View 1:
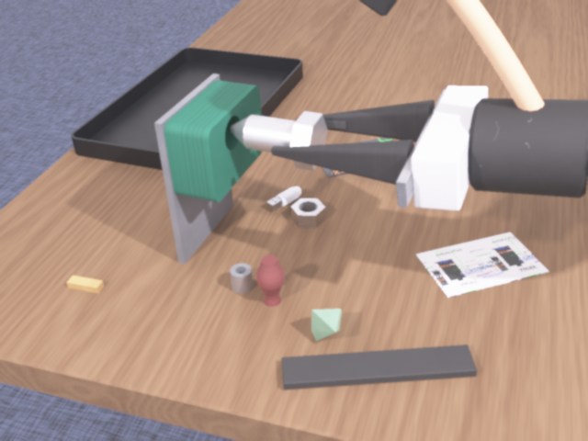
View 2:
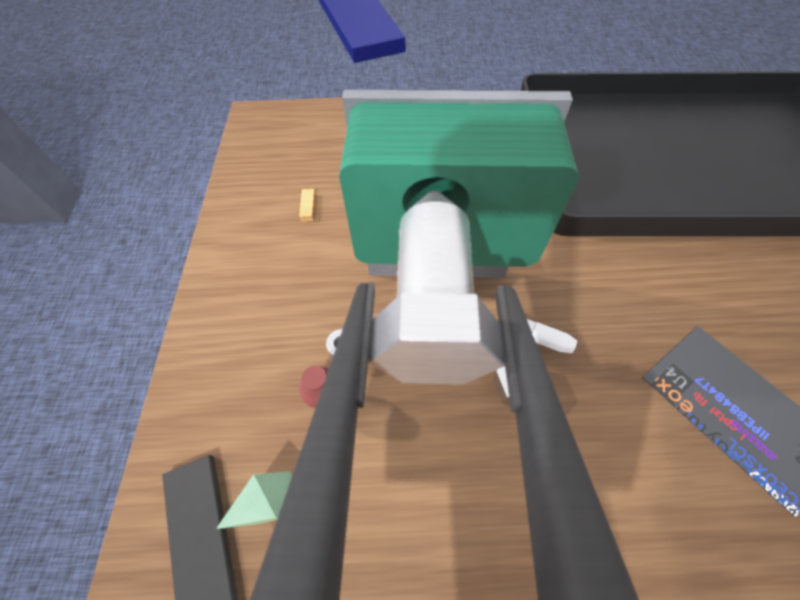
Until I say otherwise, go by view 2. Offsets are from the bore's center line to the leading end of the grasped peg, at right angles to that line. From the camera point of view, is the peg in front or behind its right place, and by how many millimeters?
In front, 3.7 mm
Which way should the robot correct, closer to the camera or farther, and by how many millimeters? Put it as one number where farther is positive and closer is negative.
+3.7 mm
